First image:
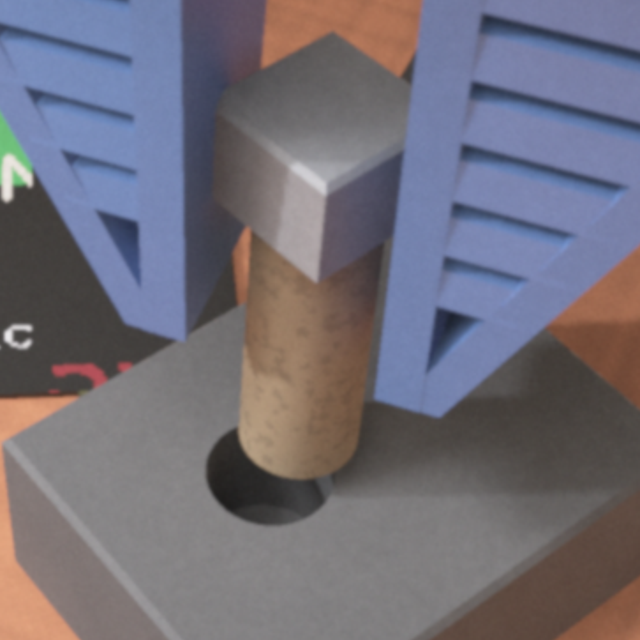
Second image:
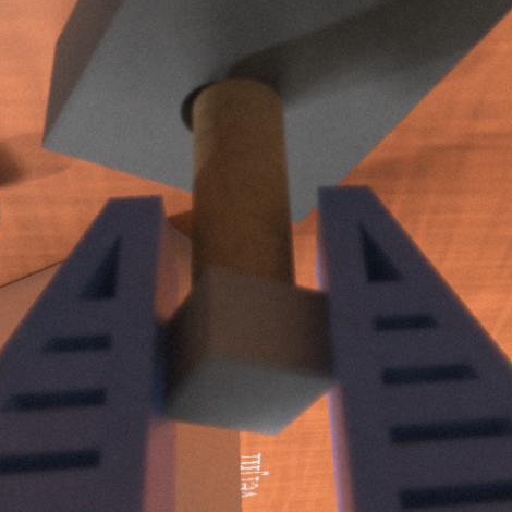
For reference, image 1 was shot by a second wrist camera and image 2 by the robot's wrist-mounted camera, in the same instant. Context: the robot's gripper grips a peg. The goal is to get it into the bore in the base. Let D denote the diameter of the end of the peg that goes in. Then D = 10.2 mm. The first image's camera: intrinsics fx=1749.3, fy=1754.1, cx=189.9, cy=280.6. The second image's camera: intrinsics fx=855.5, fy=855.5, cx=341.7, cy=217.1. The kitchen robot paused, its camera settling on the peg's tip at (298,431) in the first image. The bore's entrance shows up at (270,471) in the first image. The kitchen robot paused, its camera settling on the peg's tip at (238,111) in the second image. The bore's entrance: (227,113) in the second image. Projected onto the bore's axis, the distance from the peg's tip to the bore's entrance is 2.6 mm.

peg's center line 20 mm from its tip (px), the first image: (314,266)
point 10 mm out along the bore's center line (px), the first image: (275,398)
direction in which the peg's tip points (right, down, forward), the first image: [-0.02, 0.70, 0.72]
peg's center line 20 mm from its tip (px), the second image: (242,253)
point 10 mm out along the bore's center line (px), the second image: (229,178)
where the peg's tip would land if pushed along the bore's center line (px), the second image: (237,95)
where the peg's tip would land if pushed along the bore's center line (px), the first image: (296,450)

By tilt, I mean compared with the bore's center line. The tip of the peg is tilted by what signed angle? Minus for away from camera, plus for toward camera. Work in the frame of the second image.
-2°

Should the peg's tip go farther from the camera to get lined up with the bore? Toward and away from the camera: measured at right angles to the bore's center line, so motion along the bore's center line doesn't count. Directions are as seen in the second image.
yes

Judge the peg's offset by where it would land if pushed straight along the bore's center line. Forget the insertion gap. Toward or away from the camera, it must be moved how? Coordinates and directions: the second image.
Away from the camera

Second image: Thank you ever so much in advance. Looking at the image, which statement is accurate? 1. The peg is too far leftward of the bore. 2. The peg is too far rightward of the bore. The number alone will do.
2

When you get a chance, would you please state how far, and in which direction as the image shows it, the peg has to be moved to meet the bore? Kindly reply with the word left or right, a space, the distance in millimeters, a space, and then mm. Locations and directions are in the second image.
left 1.3 mm

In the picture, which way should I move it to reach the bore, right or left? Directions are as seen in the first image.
left

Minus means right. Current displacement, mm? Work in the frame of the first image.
-2.1 mm
